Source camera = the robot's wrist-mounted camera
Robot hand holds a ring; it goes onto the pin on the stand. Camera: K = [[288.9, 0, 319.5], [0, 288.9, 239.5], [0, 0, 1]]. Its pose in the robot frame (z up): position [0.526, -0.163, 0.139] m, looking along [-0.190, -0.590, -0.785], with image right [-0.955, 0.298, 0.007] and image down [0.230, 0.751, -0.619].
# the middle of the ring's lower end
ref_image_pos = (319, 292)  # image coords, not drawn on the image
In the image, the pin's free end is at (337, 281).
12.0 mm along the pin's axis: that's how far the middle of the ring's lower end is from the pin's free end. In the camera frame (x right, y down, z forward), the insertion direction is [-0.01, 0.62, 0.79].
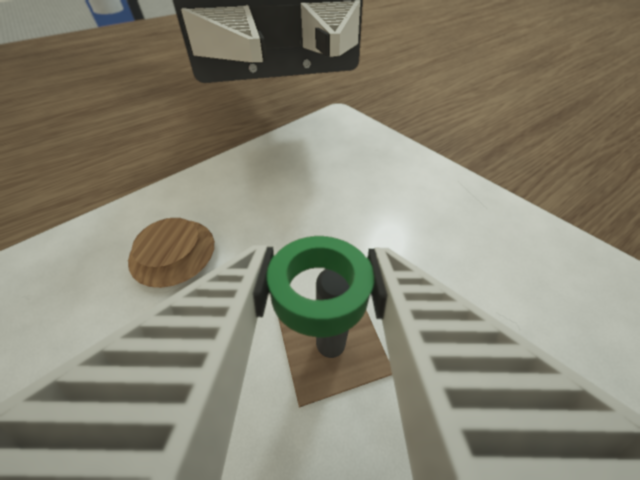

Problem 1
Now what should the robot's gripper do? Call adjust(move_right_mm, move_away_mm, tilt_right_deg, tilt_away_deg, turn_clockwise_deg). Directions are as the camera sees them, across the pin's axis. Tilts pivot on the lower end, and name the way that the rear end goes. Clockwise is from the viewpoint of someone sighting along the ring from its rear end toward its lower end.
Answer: adjust(5.2, 11.0, -1, -8, 0)

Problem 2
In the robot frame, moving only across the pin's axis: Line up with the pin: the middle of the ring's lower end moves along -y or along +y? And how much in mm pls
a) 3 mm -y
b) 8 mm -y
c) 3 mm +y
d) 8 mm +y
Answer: b

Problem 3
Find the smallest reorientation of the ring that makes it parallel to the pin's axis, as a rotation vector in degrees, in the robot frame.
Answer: [-7, 4, 0]

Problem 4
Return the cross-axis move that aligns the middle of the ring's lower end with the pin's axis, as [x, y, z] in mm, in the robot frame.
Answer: [-8.9, -8.3, 0.0]

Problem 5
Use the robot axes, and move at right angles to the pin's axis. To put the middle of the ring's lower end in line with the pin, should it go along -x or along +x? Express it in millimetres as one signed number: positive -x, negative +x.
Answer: 9
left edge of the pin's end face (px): (321, 280)
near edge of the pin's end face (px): (336, 295)
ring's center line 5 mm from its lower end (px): (320, 281)
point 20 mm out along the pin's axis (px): (341, 245)
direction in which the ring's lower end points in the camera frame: [-0.03, 0.72, 0.69]
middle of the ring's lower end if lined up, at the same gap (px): (339, 261)
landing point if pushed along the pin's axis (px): (319, 310)
